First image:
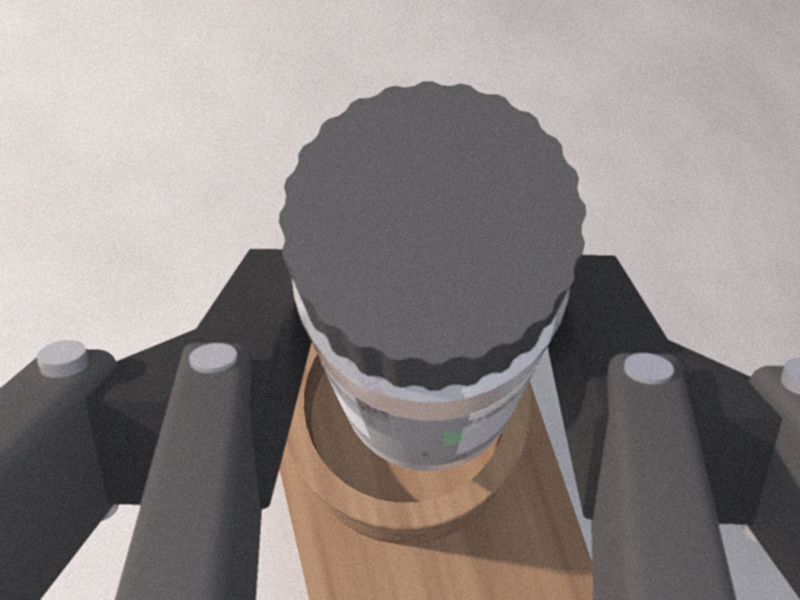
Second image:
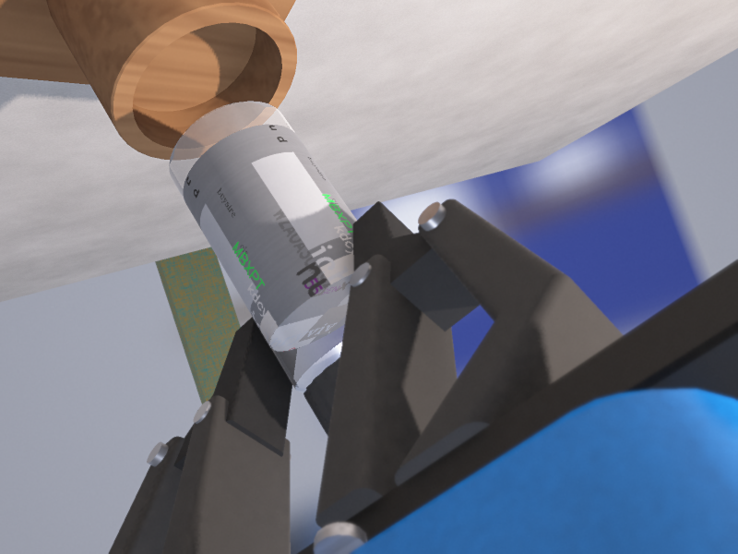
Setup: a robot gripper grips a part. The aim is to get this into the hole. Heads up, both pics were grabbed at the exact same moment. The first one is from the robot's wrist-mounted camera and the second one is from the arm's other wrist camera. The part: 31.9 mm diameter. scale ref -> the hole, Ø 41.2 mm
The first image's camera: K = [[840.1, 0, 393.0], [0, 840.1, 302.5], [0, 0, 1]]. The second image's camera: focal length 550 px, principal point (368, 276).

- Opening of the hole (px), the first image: (405, 399)
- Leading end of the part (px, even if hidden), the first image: (428, 385)
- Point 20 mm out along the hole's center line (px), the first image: (404, 372)
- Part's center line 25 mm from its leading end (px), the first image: (428, 350)
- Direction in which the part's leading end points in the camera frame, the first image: [0.03, 0.31, 0.95]
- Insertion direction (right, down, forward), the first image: [0.02, 0.35, 0.94]
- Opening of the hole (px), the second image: (212, 91)
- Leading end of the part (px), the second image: (227, 145)
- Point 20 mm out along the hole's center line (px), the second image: (249, 149)
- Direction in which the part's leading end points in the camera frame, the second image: [-0.54, -0.79, 0.30]
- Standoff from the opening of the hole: 15.1 mm
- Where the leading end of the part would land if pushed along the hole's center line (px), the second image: (199, 102)
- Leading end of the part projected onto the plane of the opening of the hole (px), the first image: (426, 404)

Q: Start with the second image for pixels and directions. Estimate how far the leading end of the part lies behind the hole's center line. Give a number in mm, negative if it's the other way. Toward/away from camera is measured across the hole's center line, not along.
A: 0.9

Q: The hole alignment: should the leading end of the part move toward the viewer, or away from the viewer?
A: Toward

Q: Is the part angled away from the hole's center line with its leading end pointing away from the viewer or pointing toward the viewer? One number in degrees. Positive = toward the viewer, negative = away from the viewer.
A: -2

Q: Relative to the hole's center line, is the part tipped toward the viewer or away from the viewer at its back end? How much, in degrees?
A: 2° toward
